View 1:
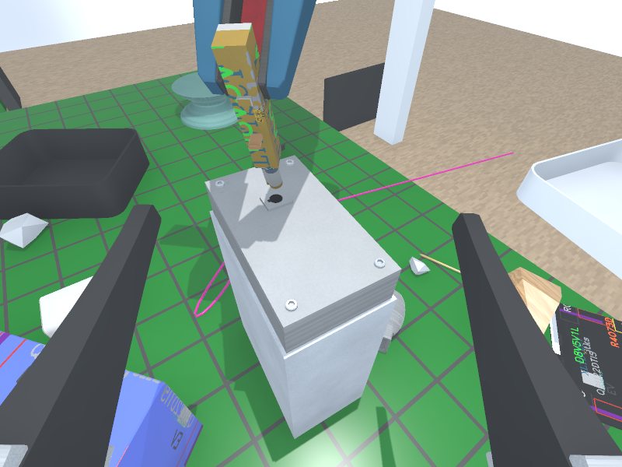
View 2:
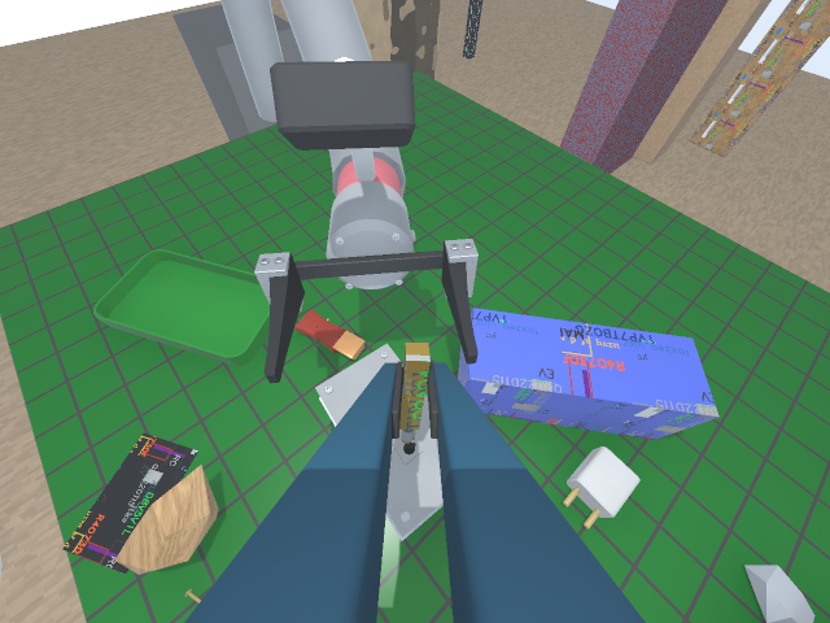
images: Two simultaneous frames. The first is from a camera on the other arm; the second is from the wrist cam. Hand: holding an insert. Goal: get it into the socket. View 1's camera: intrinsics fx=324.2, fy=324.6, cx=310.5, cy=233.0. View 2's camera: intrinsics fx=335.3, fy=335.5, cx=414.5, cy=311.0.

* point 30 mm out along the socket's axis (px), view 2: (409, 433)
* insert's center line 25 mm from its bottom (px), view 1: (262, 138)
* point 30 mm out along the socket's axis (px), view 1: (270, 134)
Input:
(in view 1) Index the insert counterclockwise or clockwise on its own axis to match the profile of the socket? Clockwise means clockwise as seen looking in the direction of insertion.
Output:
counterclockwise
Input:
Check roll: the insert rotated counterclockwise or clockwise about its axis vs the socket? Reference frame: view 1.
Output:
clockwise
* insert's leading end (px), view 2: (406, 438)
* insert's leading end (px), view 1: (276, 183)
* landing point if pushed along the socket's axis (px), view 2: (406, 442)
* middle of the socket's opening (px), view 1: (276, 198)
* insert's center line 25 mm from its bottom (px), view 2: (410, 407)
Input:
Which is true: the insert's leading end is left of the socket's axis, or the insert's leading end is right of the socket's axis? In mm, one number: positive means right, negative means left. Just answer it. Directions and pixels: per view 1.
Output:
1
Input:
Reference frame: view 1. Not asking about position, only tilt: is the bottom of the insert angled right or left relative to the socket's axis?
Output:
right
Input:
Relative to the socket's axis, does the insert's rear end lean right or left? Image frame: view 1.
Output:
left
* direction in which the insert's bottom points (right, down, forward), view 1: [0.08, 0.46, 0.89]
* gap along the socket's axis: 10 mm
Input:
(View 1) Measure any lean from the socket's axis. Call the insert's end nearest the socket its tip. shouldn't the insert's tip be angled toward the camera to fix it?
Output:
yes
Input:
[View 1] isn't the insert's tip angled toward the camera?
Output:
no
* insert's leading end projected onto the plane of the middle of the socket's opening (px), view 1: (277, 202)
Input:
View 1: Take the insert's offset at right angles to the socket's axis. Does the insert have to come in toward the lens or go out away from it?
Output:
out
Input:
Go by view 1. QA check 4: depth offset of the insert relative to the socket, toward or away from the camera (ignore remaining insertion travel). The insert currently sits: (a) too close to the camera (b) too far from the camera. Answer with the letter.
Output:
a
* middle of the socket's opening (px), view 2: (409, 448)
